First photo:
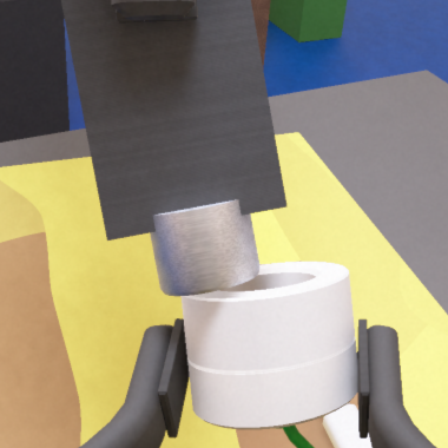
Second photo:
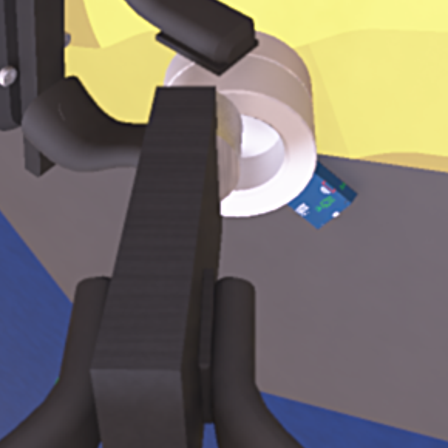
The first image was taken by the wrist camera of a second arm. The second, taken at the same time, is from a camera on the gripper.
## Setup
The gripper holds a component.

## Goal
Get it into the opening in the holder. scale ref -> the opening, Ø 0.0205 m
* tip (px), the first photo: (211, 281)
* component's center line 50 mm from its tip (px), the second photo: (168, 307)
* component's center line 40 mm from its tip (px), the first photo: (173, 71)
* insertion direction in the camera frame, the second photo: [0.03, -0.56, 0.83]
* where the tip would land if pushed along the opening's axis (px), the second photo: (196, 118)
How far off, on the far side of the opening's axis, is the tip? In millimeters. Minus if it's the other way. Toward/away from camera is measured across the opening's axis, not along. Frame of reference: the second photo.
-9
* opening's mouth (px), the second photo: (235, 157)
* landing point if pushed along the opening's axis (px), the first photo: (212, 292)
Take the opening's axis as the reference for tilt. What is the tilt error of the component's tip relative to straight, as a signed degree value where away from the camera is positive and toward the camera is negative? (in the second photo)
+4.3°
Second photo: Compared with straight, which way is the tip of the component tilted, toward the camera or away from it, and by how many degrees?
Away from the camera, 4.3°
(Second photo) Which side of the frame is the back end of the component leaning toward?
Left
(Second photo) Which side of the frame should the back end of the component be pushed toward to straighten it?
Right
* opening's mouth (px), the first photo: (265, 278)
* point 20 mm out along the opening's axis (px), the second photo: (232, 226)
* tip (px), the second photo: (196, 124)
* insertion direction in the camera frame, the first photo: [0.10, 0.99, 0.03]
